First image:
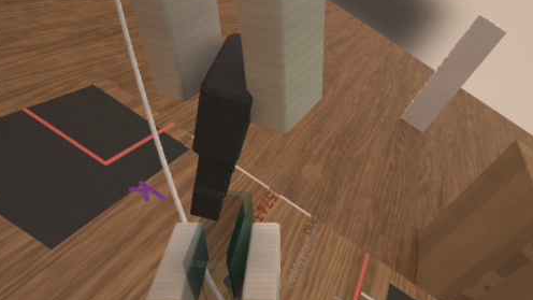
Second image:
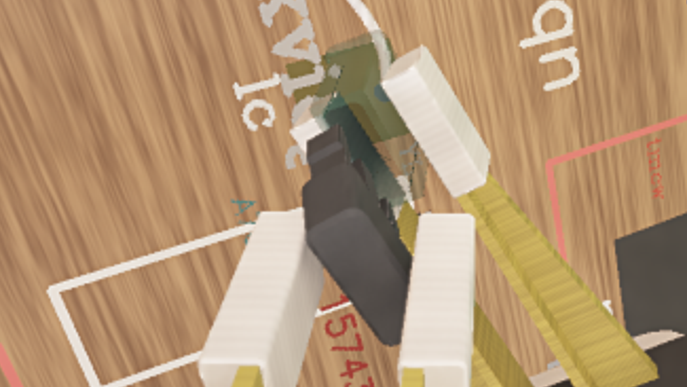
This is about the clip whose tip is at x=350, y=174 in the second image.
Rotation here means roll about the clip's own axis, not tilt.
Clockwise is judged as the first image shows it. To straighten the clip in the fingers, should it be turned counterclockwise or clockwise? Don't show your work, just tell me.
Clockwise

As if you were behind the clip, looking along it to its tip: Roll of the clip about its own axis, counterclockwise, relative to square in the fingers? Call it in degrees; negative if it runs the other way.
25

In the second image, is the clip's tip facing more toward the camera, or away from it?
Away

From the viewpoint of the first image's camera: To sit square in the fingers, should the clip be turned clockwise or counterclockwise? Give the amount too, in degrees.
Clockwise, 25°

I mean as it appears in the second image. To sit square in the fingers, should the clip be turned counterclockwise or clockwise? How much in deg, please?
Clockwise, 25°
